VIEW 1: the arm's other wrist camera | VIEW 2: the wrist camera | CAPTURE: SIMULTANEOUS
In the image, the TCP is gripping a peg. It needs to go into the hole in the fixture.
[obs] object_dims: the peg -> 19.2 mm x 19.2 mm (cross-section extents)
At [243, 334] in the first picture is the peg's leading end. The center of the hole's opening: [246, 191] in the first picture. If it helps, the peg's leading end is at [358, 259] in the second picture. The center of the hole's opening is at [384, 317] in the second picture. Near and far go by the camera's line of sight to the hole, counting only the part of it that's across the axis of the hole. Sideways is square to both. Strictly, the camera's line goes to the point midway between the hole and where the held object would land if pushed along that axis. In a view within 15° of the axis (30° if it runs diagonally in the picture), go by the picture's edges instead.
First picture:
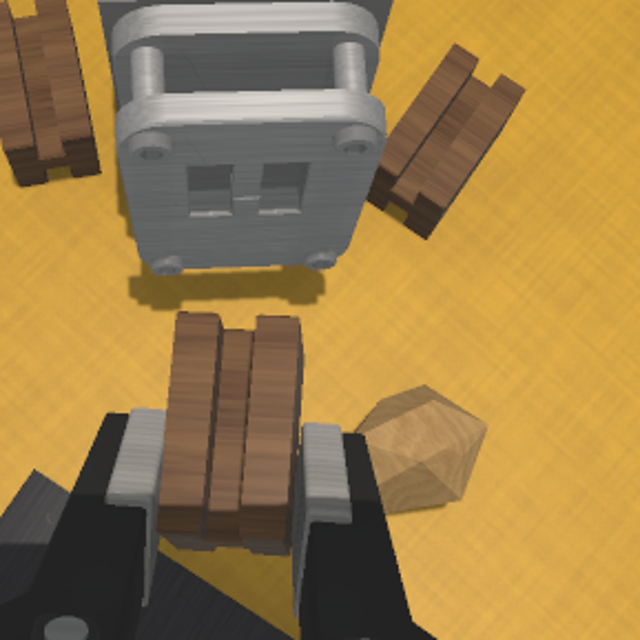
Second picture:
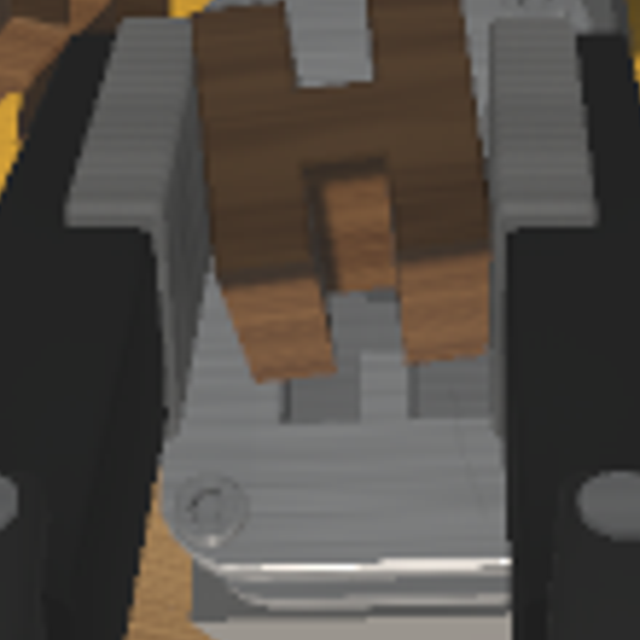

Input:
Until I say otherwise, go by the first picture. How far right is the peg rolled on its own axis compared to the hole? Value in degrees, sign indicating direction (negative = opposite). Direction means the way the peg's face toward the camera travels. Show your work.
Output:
Across its tip, its midline runs from [188, 332] to [300, 337]
Matched to the hole, that would run from [187, 329] to [299, 339]
So it's rolled about 7° left
Answer: -7
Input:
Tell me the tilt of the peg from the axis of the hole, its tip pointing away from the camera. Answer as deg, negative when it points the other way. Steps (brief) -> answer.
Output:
If it were straight, the peg would be seen about 74° from end-on
It's seen about 70° from end-on
Its tail end leans 74 - 70 = 4° towards the camera, so its tip points away from the camera
Answer: 4
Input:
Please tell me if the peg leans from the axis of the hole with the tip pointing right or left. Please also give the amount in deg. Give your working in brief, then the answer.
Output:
Tip at [243, 334]
30 mm back along its center line: [228, 516]
If it were straight, that would be at [254, 518]
The difference has a component of 25.4 px left
At about 6.35 px/mm, that's 25.4 / 6.35 = 4.0 mm
Its tail end leans asin(4.0 / 30) = 8° that way, so its tip points right
Answer: right, 8°
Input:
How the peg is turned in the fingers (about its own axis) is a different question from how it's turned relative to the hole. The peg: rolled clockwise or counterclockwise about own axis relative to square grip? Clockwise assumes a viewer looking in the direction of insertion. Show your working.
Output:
Across its tip, its midline runs from [188, 332] to [300, 337]
Square in the fingers, that would run from [187, 329] to [299, 339]
So it's rolled about 7° counterclockwise
Answer: counterclockwise
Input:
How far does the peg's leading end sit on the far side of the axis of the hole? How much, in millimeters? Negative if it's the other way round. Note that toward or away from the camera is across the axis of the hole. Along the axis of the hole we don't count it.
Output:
-3.6
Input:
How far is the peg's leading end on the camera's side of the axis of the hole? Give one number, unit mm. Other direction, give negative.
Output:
3.6
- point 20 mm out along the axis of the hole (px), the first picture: [253, 303]
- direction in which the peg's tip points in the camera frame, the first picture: [0.07, -0.97, 0.22]
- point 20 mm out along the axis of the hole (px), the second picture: [347, 246]
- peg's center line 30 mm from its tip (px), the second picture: [342, 142]
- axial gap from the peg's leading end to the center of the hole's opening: 26.2 mm
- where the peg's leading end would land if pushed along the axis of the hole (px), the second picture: [405, 351]
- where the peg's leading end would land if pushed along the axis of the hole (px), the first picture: [235, 182]
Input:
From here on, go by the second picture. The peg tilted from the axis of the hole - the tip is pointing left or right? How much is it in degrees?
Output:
left, 5°
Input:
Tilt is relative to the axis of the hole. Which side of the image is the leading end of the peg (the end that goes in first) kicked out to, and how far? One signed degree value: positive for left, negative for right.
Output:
5°
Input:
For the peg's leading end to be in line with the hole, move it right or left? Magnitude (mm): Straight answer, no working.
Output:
left, 0.3 mm
